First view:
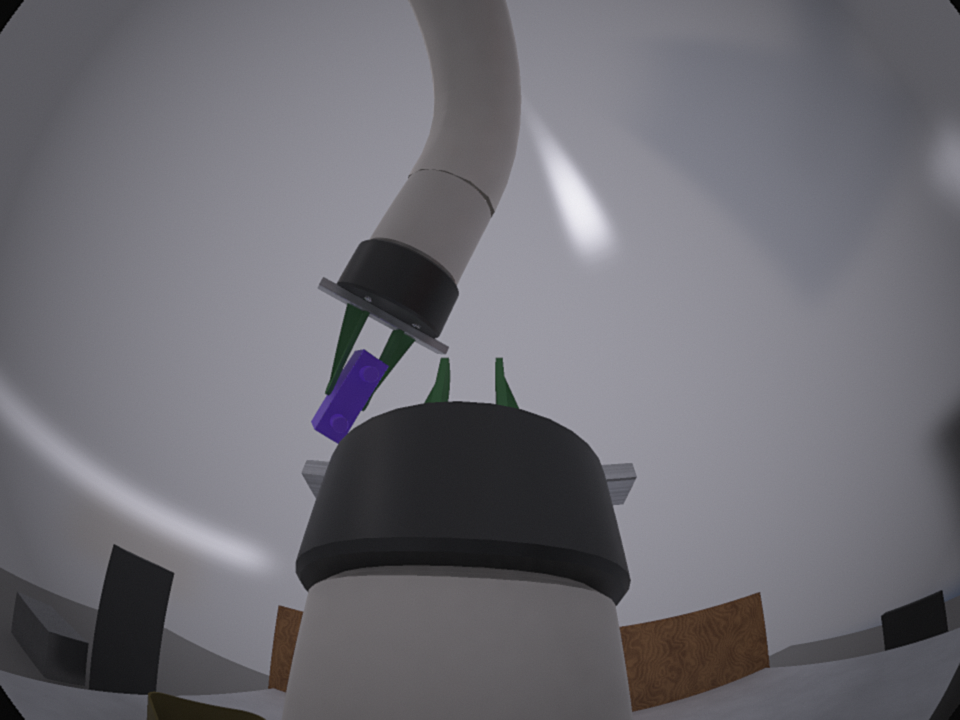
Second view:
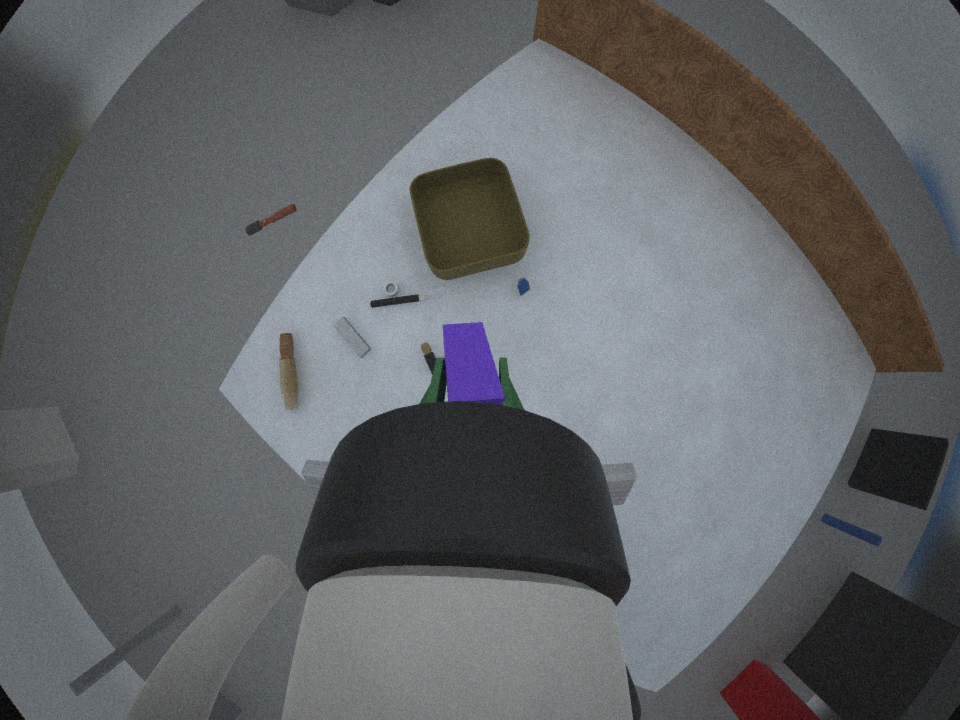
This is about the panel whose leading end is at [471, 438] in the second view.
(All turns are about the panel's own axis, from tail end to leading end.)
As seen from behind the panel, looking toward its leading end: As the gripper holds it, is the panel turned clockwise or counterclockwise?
counterclockwise
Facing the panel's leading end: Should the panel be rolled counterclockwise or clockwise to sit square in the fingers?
counterclockwise
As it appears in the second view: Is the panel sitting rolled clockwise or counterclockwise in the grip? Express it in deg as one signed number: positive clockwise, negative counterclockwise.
-8
